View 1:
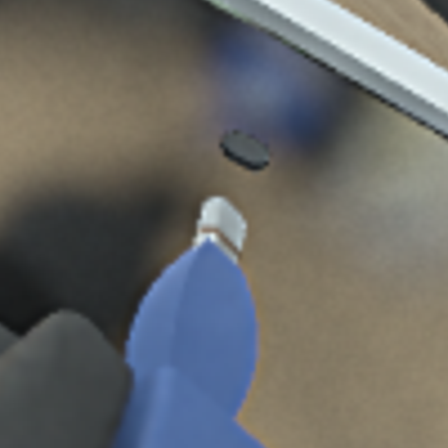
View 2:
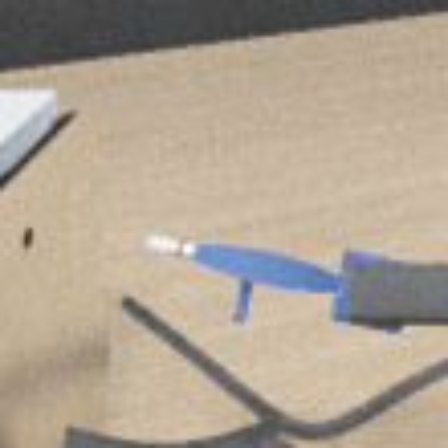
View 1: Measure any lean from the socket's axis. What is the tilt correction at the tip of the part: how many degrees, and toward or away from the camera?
14° away from the camera

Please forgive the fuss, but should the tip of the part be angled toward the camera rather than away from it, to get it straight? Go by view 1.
No

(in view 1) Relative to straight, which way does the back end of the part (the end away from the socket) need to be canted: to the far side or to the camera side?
Camera side

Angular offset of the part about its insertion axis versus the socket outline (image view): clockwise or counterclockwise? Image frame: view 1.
clockwise
